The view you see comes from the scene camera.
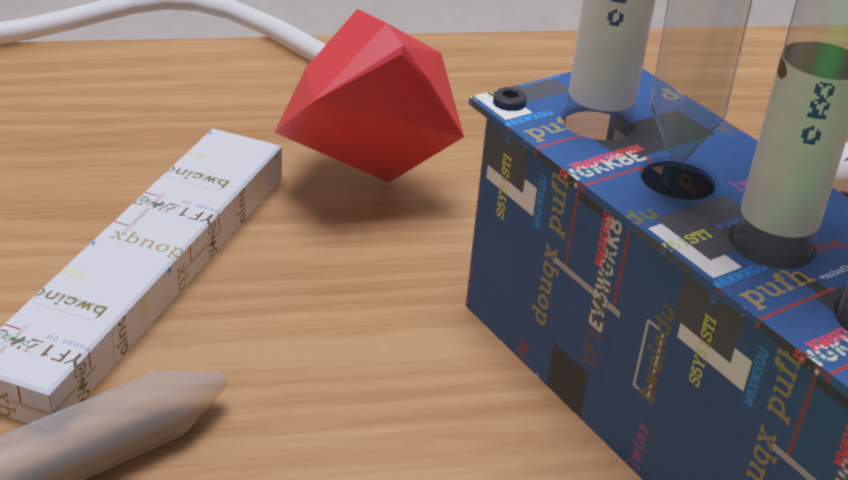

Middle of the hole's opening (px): (678, 177)
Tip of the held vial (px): (678, 156)
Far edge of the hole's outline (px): (682, 159)
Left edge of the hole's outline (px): (641, 170)
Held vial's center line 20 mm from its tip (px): (696, 64)
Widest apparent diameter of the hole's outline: 76 px
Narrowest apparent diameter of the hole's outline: 37 px
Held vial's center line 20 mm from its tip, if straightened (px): (701, 50)
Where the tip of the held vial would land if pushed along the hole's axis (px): (672, 181)

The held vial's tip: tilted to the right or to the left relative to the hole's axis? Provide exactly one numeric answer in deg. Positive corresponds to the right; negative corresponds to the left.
0.8

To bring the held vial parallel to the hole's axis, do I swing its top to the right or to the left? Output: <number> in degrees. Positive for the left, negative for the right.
-0.8

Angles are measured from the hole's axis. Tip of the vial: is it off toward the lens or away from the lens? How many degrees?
Away from the lens, 13.0°

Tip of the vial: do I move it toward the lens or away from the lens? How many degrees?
Toward the lens, 13.0°

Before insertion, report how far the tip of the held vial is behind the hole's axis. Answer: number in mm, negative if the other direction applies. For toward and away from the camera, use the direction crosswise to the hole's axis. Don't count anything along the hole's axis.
-1.6
